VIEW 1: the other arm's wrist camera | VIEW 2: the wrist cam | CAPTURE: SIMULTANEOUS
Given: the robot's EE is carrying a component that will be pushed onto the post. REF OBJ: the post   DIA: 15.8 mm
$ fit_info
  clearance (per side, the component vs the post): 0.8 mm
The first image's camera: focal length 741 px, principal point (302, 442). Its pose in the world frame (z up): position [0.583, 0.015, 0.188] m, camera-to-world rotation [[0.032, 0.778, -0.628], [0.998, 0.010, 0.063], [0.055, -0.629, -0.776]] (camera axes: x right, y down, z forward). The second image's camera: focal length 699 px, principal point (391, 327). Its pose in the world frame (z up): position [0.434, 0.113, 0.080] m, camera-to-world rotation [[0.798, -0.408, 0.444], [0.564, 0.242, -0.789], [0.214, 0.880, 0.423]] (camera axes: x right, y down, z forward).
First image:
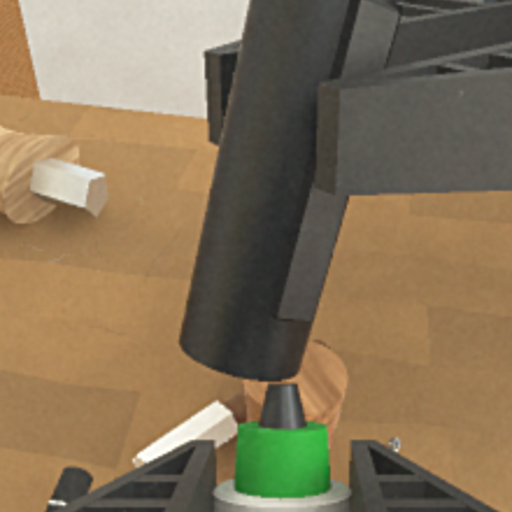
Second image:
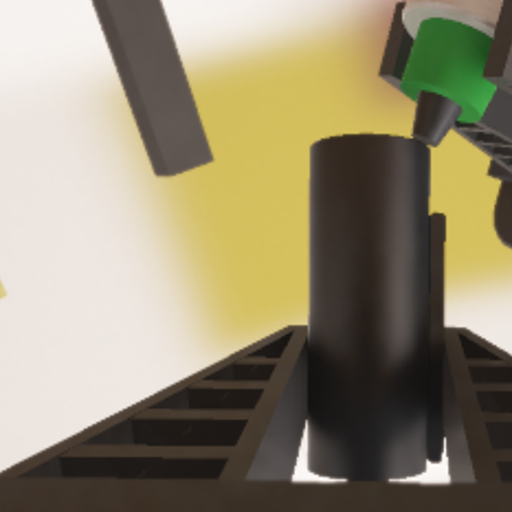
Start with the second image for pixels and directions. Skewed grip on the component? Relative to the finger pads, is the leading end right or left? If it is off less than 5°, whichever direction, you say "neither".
neither
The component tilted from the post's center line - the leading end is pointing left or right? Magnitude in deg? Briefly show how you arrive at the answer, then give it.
Leading end at (370, 148)
50 mm back along its center line: (367, 446)
If it were straight, that would be at (257, 423)
The difference has a component of 109.5 px right
At about 5.92 px/mm, that's 109.5 / 5.92 = 18.5 mm
Its rear end leans asin(18.5 / 50) = 22° that way, so its leading end points left
So: 22° left
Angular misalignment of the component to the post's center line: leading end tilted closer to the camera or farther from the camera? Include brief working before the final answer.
If it were straight, the component would be seen about 79° from end-on
It's seen about 76° from end-on
Its rear end leans 79 - 76 = 3° closer to the camera, so its leading end points farther from the camera
So: farther
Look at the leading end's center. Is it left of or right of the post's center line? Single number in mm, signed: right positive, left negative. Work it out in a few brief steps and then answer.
Leading end at (370, 148), post at (424, 140)
Gap along the axis ≈ 4.1 mm
Pushed straight on, it lands at (379, 125)
Its miss has a component of 47.3 px left
Scale that way ≈ 6.07 px/mm
Offset = 47.3 / 6.07 = 7.8 mm
So: -7.8
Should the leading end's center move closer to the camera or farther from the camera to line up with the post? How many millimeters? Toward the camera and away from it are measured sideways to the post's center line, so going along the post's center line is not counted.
3.2 mm closer
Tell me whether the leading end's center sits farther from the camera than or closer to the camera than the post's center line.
farther
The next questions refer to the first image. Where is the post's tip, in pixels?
(282, 383)
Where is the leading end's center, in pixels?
(239, 355)
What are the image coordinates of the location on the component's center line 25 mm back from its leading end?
(277, 201)
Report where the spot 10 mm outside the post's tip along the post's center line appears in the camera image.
(282, 319)
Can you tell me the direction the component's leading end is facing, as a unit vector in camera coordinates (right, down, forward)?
[-0.26, 0.87, 0.41]
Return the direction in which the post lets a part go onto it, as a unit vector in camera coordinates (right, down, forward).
[-0.01, 0.99, 0.16]
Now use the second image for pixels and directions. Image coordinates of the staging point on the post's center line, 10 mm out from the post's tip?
(401, 197)
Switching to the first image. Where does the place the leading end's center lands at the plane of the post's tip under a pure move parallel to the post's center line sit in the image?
(239, 381)
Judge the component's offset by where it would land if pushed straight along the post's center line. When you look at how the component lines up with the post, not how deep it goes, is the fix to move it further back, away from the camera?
No
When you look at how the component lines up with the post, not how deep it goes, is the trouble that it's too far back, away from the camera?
Yes
